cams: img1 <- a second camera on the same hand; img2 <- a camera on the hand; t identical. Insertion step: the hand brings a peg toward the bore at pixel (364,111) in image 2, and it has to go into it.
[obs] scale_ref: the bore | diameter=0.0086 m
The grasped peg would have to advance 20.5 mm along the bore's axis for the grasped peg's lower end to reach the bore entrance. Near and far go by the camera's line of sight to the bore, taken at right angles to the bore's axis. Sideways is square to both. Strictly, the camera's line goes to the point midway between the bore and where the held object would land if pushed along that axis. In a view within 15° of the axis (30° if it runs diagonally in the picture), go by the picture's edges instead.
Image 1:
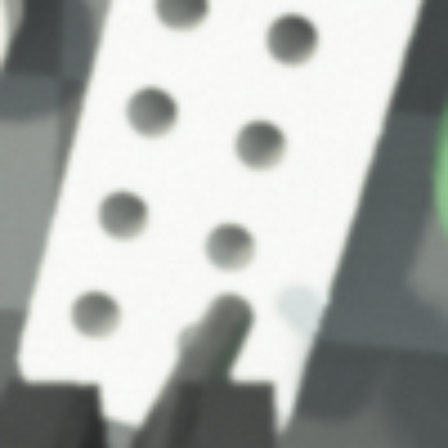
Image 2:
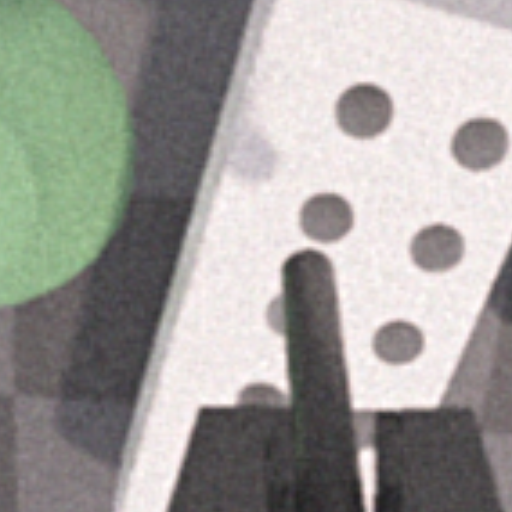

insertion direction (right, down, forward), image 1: [0.02, -0.25, 0.97]
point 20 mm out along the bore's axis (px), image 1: (180, 399)
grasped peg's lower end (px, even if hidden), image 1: (230, 314)
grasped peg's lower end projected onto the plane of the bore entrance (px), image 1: (248, 266)
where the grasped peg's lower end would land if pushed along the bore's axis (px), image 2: (307, 199)
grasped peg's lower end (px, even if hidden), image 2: (307, 269)

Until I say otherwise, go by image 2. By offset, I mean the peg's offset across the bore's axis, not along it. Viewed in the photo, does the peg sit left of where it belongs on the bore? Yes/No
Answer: Yes

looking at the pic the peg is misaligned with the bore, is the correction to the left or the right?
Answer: to the right

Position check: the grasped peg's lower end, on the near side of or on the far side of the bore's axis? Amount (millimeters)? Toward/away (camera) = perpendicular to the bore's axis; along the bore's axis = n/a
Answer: 13.0 mm to the far side

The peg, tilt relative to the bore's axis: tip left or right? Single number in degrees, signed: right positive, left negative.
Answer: -3
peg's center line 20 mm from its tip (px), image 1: (202, 369)
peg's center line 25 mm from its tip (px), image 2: (317, 372)
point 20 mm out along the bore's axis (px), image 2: (368, 176)
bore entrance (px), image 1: (200, 346)
